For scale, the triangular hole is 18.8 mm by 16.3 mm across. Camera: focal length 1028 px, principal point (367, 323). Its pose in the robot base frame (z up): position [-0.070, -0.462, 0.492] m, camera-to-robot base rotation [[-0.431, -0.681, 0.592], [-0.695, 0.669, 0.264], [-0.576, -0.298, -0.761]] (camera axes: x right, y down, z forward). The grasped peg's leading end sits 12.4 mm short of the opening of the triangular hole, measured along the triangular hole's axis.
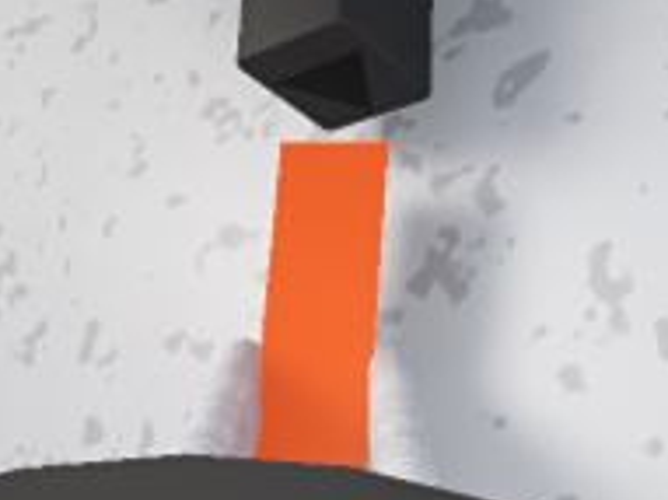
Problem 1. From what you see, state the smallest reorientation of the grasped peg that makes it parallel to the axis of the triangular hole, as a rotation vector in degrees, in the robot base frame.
[2, 3, 5]
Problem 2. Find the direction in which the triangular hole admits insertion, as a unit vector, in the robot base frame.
[0.82, -0.57, 0.00]
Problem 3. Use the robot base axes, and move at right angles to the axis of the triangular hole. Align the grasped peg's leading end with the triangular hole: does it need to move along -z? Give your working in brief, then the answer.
Move right ≈ -1.7 mm, along [-0.44, -0.65, -0.62]
Move to the far side ≈ -2.5 mm, along [0.35, 0.51, -0.78]
z: -1.7 × -0.62 + -2.5 × -0.78 = 3.0 mm
=> no
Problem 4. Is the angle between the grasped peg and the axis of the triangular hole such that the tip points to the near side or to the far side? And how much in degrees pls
near side, 6 deg
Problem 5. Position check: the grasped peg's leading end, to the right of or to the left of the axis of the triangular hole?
right
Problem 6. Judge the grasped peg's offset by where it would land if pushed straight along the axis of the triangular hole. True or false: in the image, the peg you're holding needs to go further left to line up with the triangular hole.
True
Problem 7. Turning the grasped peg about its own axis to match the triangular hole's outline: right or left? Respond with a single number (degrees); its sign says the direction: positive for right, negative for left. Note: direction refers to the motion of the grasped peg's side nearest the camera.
-25
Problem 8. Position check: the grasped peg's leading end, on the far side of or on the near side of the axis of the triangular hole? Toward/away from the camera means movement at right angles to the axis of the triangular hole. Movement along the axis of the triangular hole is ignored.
far side
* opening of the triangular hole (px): (335, 82)
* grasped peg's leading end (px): (341, 154)
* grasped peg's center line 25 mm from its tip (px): (329, 297)
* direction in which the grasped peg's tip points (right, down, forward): [0.07, -0.97, 0.25]
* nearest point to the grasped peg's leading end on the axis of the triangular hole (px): (331, 146)
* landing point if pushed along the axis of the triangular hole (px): (344, 91)
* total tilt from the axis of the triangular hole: 6 deg
